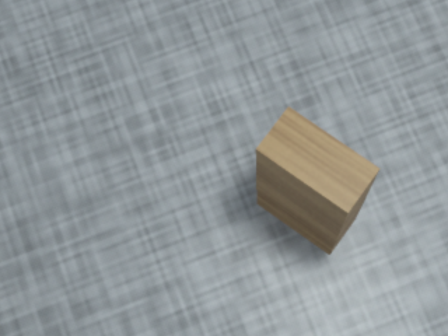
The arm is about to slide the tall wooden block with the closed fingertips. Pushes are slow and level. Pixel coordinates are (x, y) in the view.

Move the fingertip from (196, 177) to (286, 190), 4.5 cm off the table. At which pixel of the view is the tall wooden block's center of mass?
(311, 188)

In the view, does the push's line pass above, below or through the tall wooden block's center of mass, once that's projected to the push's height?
Through it

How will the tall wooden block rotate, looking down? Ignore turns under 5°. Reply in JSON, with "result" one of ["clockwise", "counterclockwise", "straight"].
{"result": "straight"}
